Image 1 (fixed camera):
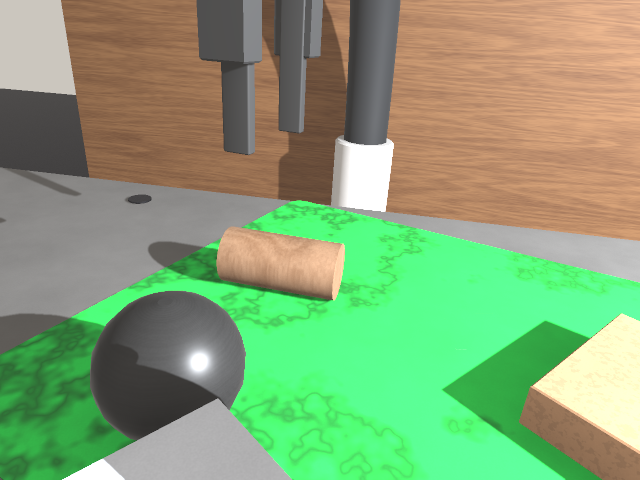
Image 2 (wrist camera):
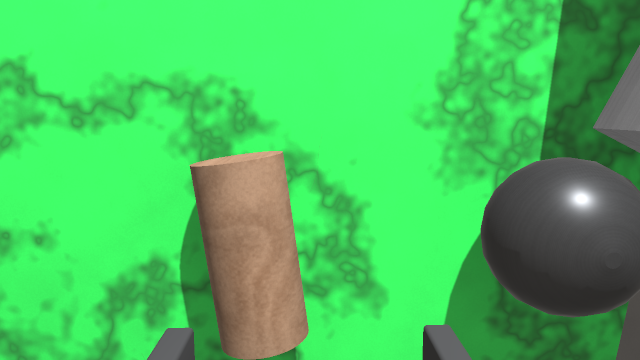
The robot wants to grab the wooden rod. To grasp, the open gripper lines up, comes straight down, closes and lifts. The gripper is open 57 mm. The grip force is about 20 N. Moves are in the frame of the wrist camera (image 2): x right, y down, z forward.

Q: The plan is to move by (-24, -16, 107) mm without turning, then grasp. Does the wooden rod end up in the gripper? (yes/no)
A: yes

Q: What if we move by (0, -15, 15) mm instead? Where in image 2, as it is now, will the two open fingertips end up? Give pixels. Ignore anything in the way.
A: (209, 281) and (410, 279)
